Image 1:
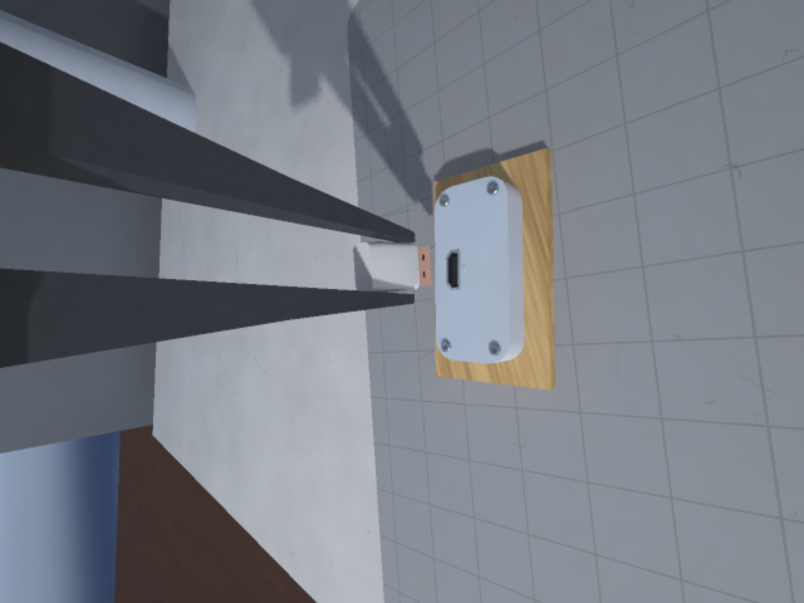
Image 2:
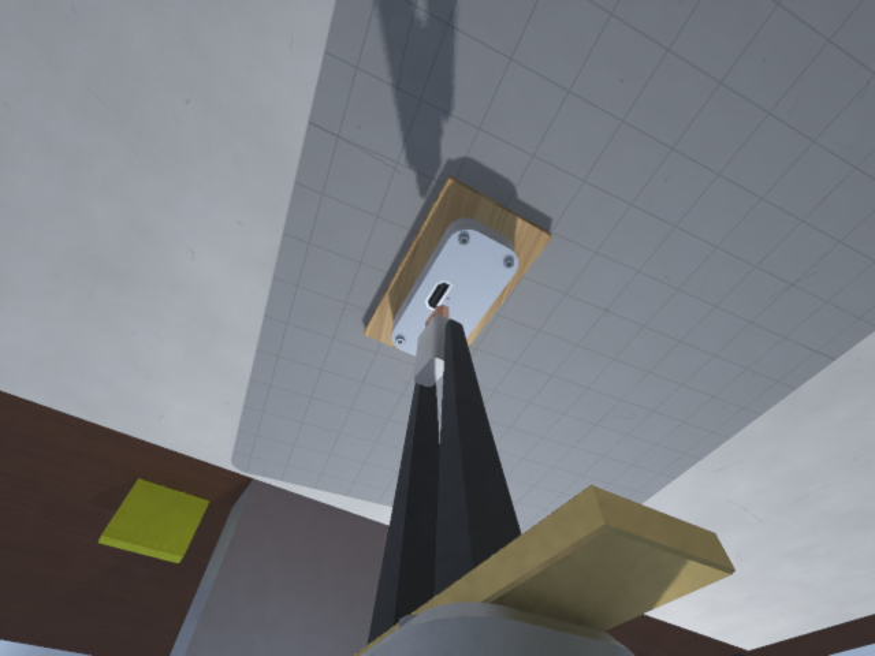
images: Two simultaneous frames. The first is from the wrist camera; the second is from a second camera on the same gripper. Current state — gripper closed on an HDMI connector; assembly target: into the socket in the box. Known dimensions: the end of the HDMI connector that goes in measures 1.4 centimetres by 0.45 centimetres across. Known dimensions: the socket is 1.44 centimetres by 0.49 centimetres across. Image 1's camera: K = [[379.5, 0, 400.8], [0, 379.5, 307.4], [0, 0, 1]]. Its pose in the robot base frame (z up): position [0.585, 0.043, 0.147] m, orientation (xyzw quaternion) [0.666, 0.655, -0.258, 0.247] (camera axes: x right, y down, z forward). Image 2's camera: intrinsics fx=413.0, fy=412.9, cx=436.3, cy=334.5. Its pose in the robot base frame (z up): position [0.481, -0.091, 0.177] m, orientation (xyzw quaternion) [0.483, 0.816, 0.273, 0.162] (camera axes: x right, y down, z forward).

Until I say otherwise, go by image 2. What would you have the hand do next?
Swing the HDMI connector's tail end 3° right and 5° to the near side, pivoting on its tip. Shift the HDMI connector 1 mm right. Then guide it straight in.
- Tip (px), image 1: (426, 266)
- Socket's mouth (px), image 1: (452, 269)
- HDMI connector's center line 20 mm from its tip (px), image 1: (389, 267)
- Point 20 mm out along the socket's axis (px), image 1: (422, 265)
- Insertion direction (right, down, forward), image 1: [0.67, 0.01, 0.75]
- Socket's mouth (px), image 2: (437, 295)
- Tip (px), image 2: (436, 315)
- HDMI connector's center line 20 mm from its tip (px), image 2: (433, 349)
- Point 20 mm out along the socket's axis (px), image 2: (437, 320)
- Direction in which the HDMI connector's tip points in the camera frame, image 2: [0.05, -0.67, 0.74]
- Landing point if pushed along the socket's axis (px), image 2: (436, 294)
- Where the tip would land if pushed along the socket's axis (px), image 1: (451, 270)
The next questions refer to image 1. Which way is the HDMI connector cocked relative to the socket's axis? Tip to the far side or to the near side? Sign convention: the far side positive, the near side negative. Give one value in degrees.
1
